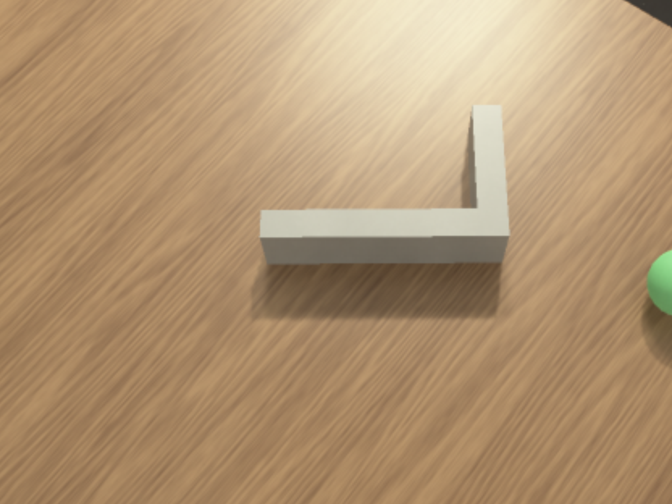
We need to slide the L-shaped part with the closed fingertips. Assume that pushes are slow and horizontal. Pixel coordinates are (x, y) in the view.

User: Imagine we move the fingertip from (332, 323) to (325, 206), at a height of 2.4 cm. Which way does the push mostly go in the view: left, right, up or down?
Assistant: up

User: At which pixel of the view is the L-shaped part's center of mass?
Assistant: (418, 214)

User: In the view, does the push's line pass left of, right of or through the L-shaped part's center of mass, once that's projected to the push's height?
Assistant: Left of it

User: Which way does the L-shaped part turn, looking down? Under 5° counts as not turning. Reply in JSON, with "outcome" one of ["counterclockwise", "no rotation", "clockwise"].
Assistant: {"outcome": "clockwise"}
